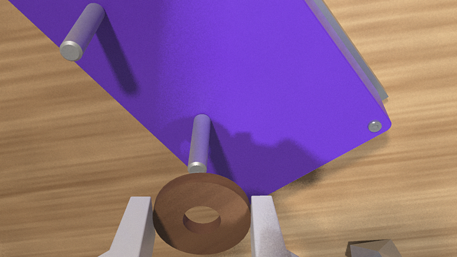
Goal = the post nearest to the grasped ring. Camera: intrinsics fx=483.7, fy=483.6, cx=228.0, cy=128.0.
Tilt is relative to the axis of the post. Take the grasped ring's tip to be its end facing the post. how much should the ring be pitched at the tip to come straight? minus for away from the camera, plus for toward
+3°

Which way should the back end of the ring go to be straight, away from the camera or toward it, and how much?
Away from the camera, 3 degrees.

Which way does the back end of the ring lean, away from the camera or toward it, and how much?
Toward the camera, 3 degrees.

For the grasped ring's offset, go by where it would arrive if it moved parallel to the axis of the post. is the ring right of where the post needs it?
yes
